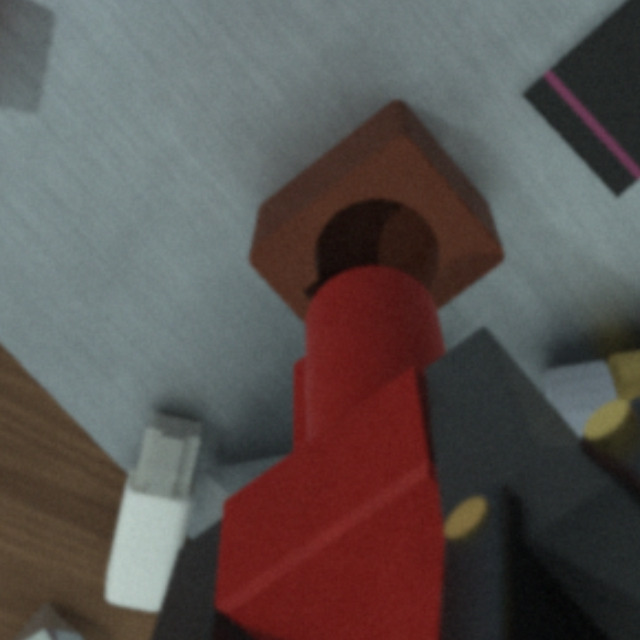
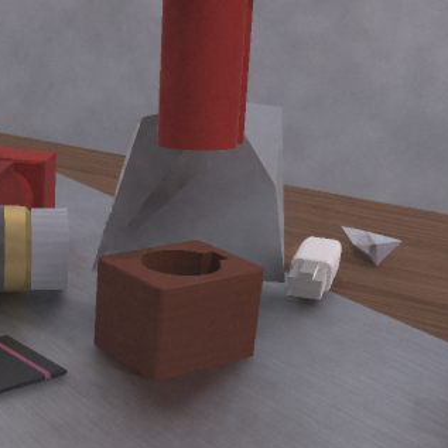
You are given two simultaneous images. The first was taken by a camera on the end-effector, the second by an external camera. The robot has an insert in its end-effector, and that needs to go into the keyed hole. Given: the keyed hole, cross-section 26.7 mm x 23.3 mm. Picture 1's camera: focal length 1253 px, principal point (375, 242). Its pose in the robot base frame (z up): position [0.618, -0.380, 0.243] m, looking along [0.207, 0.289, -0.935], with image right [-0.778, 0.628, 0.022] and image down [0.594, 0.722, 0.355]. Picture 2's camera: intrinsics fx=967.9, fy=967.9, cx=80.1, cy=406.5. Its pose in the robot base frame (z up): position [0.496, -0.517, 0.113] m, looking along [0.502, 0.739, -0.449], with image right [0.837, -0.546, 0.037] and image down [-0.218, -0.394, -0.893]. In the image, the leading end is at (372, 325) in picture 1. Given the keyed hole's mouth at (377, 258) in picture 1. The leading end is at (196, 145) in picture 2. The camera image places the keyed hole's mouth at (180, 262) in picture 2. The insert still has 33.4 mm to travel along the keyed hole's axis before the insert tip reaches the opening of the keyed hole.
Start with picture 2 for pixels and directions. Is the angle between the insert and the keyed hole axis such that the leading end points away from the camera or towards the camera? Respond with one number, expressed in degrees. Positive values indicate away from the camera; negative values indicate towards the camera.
-5
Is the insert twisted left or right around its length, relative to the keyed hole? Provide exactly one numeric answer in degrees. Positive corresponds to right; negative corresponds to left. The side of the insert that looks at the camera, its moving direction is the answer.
0
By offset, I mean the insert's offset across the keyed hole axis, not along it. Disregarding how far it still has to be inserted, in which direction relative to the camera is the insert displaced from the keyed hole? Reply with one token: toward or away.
toward
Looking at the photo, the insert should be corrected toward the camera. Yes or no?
No
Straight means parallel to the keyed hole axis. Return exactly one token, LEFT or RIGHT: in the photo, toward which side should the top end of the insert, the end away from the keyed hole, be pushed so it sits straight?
RIGHT
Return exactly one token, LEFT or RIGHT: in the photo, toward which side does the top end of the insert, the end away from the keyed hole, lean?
LEFT
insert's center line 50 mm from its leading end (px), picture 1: (394, 523)
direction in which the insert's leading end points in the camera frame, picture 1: [-0.06, -0.43, 0.90]
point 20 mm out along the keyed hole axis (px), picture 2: (186, 193)
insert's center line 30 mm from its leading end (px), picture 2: (203, 25)
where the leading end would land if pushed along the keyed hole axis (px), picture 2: (186, 264)
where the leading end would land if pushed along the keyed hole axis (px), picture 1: (368, 250)
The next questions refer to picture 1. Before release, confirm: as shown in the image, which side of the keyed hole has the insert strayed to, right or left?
Left
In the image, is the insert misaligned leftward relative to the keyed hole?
Yes
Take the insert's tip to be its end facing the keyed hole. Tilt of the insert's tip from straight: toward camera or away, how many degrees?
Toward, 5°
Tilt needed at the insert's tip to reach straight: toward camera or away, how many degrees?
Away, 5°
